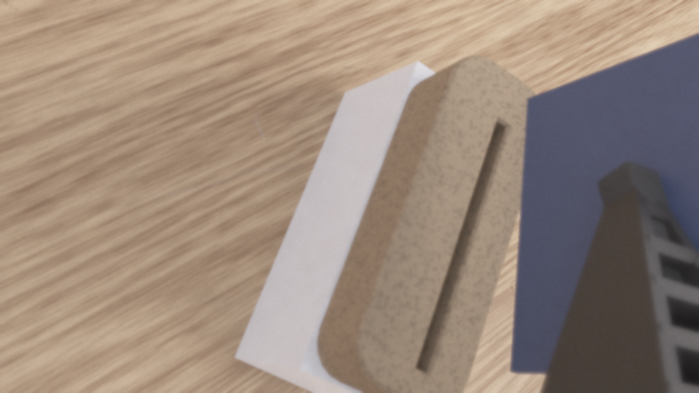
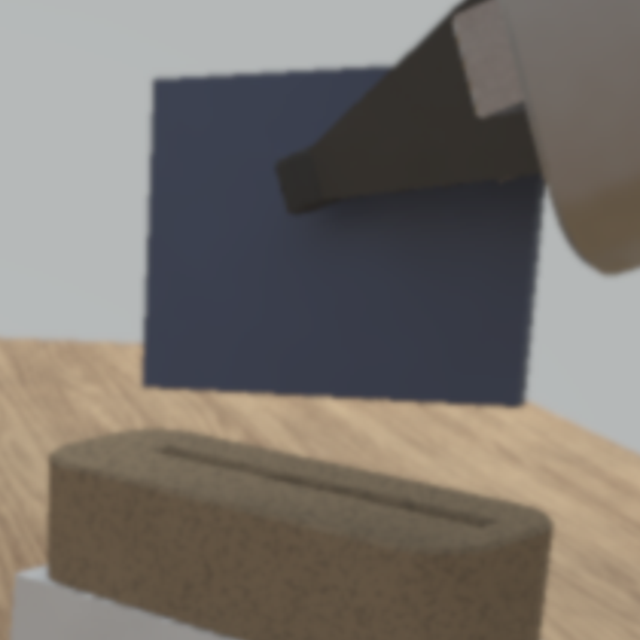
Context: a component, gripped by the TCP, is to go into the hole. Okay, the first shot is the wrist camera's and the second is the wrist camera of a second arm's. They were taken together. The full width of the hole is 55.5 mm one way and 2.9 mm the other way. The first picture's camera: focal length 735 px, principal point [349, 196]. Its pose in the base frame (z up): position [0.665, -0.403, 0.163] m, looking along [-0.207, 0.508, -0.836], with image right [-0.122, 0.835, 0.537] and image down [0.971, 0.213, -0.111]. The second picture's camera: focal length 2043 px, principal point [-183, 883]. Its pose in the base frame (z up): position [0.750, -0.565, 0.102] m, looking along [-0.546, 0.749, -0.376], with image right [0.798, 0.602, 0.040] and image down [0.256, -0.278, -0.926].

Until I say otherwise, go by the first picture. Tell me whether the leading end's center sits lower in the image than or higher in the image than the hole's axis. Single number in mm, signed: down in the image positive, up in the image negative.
-0.1
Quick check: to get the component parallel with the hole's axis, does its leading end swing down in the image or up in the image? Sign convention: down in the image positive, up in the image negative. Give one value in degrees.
-1
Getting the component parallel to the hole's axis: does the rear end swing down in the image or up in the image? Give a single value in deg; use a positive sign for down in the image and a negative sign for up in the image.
1
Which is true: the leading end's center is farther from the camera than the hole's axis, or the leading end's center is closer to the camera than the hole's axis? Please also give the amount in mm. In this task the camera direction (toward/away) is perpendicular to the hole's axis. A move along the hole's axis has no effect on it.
6.4 mm farther
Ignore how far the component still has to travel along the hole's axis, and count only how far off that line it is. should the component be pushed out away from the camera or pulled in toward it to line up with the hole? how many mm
pulled in toward the camera, 6.4 mm
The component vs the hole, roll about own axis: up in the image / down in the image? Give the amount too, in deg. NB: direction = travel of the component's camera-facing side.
12° down
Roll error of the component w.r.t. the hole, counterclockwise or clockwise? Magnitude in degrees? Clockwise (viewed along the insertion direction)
12° counterclockwise
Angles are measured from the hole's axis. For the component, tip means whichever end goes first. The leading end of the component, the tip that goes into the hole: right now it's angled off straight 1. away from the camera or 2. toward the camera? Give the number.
2
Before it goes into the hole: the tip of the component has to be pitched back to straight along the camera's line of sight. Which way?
Away from the lens
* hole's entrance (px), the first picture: [465, 239]
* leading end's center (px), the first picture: [522, 228]
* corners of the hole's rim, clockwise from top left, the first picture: [498, 119], [508, 126], [428, 374], [416, 368]
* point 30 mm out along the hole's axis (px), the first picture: [573, 220]
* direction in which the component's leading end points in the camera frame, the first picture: [-0.56, 0.18, 0.81]
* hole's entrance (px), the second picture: [311, 483]
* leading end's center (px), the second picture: [321, 397]
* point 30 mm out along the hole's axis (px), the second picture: [327, 250]
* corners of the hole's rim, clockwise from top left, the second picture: [153, 450], [167, 446], [494, 521], [480, 525]
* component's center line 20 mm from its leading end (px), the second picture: [331, 240]
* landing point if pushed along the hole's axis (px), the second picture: [316, 471]
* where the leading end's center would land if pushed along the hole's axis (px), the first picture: [490, 234]
